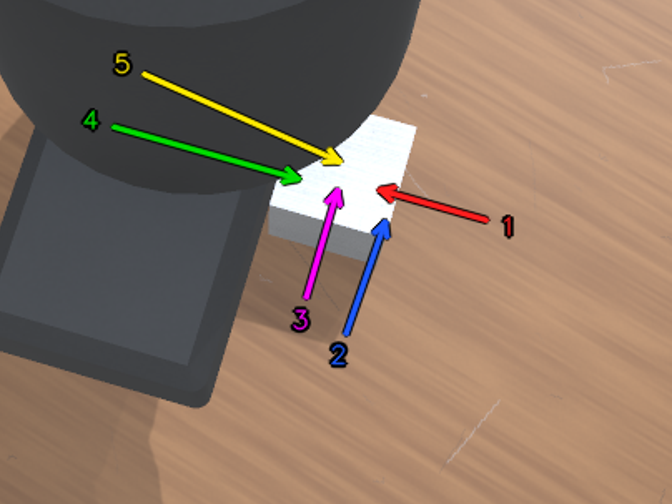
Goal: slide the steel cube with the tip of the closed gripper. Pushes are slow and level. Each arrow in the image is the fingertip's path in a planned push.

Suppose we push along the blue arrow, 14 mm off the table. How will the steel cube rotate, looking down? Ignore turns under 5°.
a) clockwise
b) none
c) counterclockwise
c
